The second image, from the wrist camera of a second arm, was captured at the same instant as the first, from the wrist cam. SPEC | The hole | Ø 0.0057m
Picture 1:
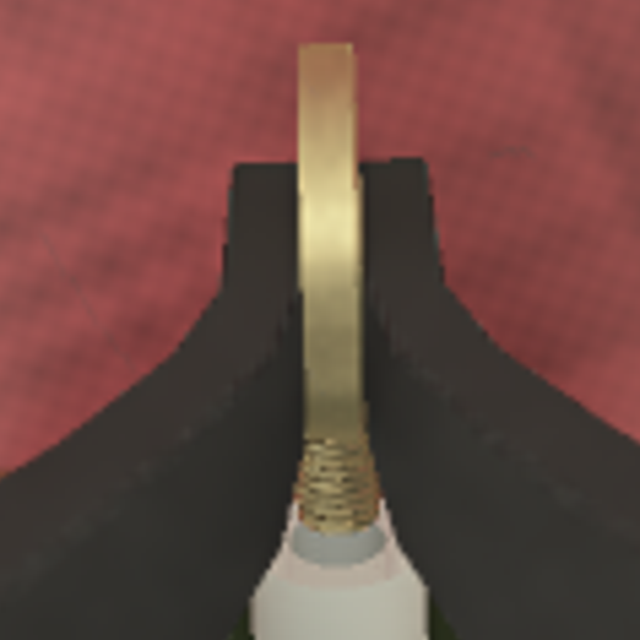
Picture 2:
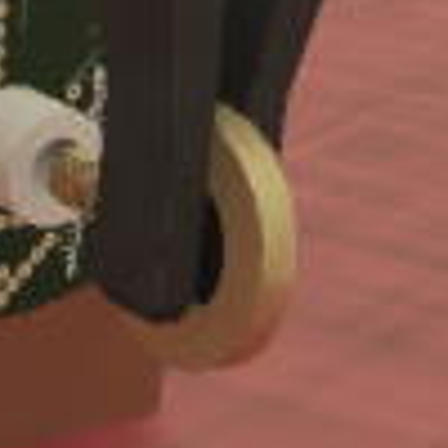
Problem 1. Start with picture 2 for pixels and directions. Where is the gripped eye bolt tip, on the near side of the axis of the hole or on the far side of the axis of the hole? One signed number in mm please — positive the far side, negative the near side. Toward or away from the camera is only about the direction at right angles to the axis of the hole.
0
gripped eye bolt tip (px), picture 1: (338, 514)
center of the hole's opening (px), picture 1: (337, 539)
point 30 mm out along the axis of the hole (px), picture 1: (324, 52)
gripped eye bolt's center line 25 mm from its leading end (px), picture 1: (327, 110)
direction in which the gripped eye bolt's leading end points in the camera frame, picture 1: [0.03, 0.93, 0.38]
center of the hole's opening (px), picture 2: (58, 169)
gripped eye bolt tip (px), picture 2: (68, 175)
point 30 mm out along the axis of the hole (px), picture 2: (281, 283)
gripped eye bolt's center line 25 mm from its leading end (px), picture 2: (253, 269)
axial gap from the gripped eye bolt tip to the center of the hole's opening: 2 mm
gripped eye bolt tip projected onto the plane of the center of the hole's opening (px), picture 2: (57, 169)
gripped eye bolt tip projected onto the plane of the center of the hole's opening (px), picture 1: (339, 540)
